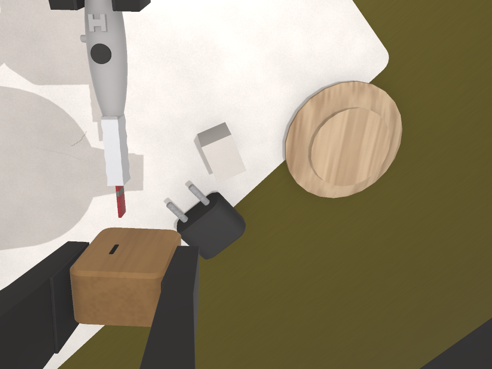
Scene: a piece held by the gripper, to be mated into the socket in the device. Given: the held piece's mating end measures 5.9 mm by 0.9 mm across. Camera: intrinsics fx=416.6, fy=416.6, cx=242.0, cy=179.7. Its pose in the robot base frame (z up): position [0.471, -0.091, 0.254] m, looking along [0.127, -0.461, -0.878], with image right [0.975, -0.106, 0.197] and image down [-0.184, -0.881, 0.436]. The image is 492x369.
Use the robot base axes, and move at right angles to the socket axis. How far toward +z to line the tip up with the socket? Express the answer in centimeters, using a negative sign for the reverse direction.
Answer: 0.85
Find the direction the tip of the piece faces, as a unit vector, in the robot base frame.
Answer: [-0.13, -0.97, 0.20]
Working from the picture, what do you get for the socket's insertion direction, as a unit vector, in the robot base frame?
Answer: [-0.17, -0.97, 0.15]
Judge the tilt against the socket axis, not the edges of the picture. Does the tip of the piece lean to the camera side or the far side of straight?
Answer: It leans to the camera side, by 3°.
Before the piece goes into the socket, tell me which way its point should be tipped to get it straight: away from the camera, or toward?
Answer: Away
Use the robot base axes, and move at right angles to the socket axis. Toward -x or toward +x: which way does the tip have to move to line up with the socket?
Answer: -x
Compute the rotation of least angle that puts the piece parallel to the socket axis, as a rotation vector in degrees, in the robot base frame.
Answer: [3, -1, -2]
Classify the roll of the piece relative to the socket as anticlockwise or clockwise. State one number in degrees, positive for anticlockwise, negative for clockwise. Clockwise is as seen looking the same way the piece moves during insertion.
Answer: 2
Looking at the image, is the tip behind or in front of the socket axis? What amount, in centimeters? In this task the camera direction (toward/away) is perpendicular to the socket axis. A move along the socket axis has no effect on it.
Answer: Behind, 0.83 cm
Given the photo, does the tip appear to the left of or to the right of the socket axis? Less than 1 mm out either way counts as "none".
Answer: Right
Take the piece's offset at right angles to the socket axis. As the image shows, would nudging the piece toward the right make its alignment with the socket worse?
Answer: Yes
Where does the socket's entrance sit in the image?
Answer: (114, 249)
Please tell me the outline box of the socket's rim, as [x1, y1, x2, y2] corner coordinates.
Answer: [108, 244, 119, 254]
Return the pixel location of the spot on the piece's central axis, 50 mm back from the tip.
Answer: (106, 45)
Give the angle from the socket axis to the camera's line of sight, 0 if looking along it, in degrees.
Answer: 64°
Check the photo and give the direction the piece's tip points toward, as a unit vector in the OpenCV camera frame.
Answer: [0.01, 0.97, 0.26]
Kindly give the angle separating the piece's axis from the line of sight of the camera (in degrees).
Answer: 71°
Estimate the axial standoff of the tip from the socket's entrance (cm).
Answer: 0.74 cm
